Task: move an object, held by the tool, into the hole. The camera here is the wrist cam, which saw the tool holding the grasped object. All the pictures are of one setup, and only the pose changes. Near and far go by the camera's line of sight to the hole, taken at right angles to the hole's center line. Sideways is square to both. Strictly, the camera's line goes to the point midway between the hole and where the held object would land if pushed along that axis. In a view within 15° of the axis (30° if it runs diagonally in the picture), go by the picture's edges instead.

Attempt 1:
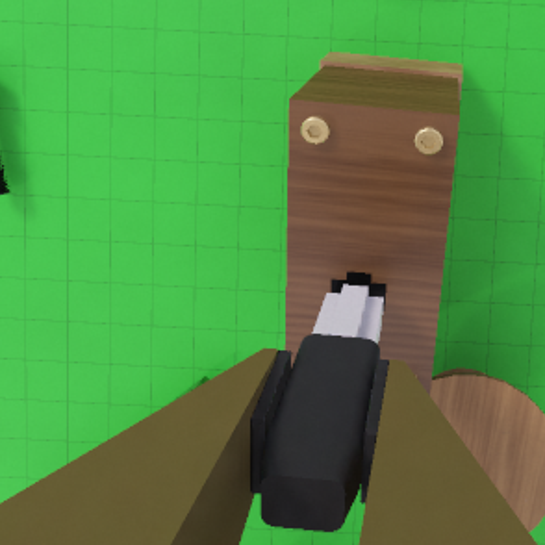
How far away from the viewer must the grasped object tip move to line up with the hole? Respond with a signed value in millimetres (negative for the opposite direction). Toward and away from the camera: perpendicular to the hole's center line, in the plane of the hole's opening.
0.0
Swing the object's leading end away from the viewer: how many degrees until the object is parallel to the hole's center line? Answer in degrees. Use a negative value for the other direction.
0
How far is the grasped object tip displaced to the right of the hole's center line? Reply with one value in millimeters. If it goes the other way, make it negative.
0.0

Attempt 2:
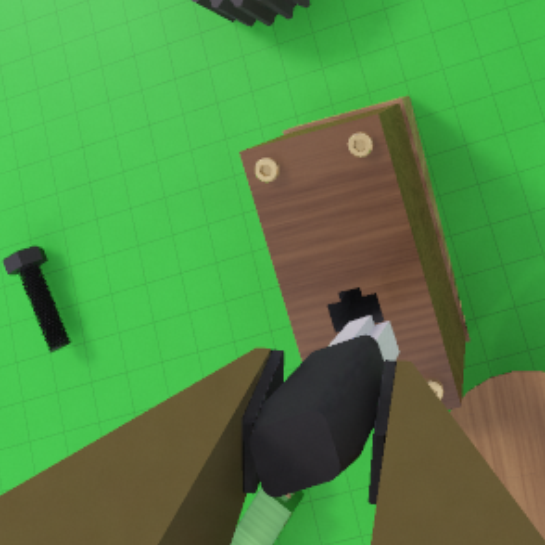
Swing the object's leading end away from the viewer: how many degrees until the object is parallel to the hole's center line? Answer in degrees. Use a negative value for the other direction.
-8
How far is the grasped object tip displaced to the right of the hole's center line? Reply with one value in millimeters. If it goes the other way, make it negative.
+5.3
